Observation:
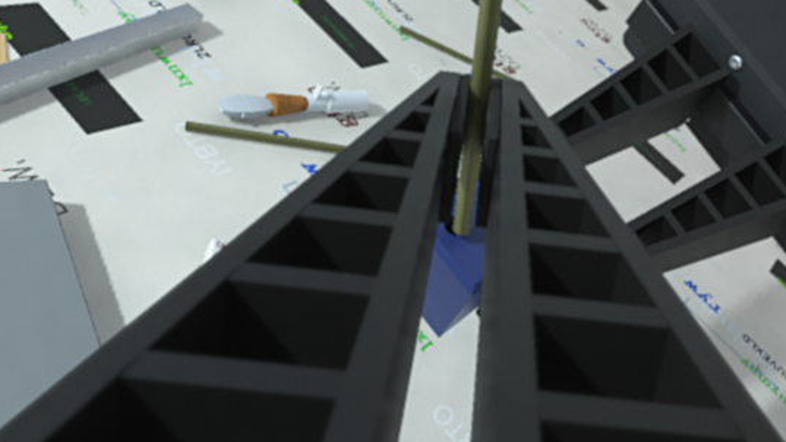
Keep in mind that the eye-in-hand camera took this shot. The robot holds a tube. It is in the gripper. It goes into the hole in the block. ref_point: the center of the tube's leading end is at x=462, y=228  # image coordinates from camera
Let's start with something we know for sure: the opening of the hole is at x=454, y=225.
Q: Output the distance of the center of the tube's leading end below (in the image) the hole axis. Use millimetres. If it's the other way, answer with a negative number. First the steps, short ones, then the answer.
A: Tip at x=462, y=228, hole at x=454, y=225
Gap along the axis ≈ 2.4 mm
Pushed straight in, it lands at x=459, y=232
Its miss has a component of 6.5 px toward the bottom of the picture
Scale that way ≈ 3.91 px/mm
Offset = 6.5 / 3.91 = 1.7 mm
Answer: 1.7
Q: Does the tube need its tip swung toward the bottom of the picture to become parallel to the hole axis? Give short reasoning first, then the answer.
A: Tip at x=462, y=228
50 mm back along its center line: x=483, y=61
If it were straight, that would be at x=534, y=116
The difference has a component of 51.6 px toward the top of the picture
At about 4.36 px/mm, that's 51.6 / 4.36 = 11.8 mm
Its tail end leans asin(11.8 / 50) = 14° that way, so its tip points toward the bottom of the picture
Answer: No
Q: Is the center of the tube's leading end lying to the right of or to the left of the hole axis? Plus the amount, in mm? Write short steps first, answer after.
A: Tip at x=462, y=228, hole at x=454, y=225
Gap along the axis ≈ 2.4 mm
Pushed straight in, it lands at x=459, y=232
Its miss has a component of 5.4 px to the right
Scale that way ≈ 4.19 px/mm
Offset = 5.4 / 4.19 = 1.3 mm
Answer: 1.3 mm right
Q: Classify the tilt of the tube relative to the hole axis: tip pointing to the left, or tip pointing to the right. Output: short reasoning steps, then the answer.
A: Tip at x=462, y=228
50 mm back along its center line: x=483, y=61
If it were straight, that would be at x=534, y=116
The difference has a component of 49.3 px to the left
At about 5.19 px/mm, that's 49.3 / 5.19 = 9.5 mm
Its tail end leans asin(9.5 / 50) = 11° that way, so its tip points to the right
Answer: Right
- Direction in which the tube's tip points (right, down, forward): [-0.14, 0.74, 0.66]
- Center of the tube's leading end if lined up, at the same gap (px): x=457, y=221
